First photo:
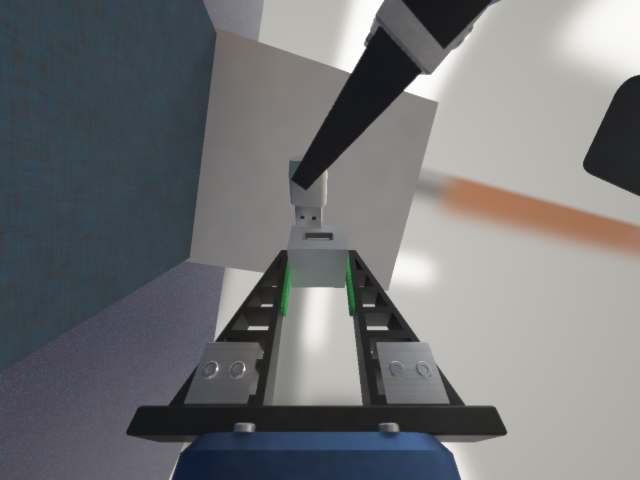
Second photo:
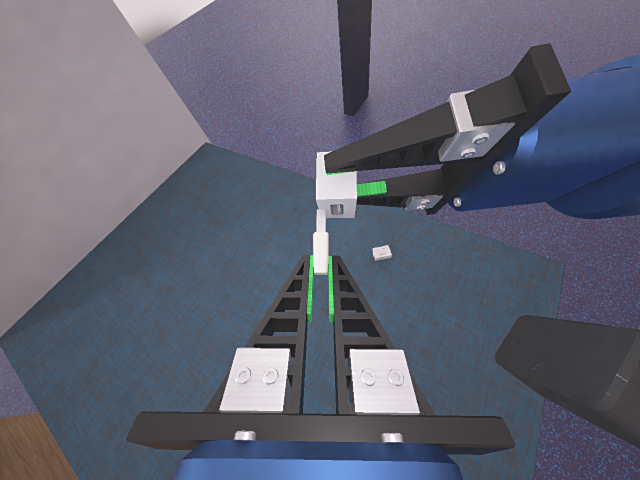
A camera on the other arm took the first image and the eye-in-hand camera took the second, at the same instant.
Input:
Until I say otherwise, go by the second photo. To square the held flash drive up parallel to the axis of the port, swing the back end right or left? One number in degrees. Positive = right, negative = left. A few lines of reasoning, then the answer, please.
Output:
Tip at (321, 213)
30 mm back along its center line: (320, 271)
If it were straight, that would be at (320, 271)
The difference has a component of 0.7 px right
At about 2.04 px/mm, that's 0.7 / 2.04 = 0.3 mm
Its back end leans asin(0.3 / 30) = 1° that way, so its tip points left
So: -1
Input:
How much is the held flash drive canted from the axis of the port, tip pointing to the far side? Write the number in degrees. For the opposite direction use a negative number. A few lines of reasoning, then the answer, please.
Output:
If it were straight, the held flash drive would be seen about 70° from end-on
It's seen about 69° from end-on
Its back end leans 70 - 69 = 1° to the near side, so its tip points to the far side
So: 1
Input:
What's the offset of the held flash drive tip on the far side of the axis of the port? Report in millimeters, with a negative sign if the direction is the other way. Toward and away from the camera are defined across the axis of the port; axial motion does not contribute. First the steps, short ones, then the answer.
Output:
The second photo: tip at (321, 213), port at (337, 209)
The first photo: tip at (309, 225), port at (318, 236)
Let g be the gap along the axis, d the offset away from the second photo's camera, and s the offset to the right in the second photo
s ≈ -8.0 mm
In the second photo it looks 1.9 mm out along the axis: 0.93 g + 0.36 d + 0.01 s = 1.9
In the first photo it looks -4.3 mm across the axis (right is positive): -1.0 d - 0.1 s = -4.3
Solving: g = 0.2 mm, d = 5.1 mm
So: 5.1
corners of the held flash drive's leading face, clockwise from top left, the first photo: (297, 222), (322, 223), (321, 229), (296, 227)
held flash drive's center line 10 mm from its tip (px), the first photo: (308, 207)
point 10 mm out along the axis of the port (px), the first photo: (318, 217)
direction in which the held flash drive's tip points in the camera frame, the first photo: [-0.01, 0.79, 0.61]
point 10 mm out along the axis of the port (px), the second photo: (337, 228)
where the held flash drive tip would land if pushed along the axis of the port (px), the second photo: (321, 213)
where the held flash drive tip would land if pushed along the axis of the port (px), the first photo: (309, 225)
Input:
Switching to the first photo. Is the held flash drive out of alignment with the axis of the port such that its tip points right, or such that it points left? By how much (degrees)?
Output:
1° left
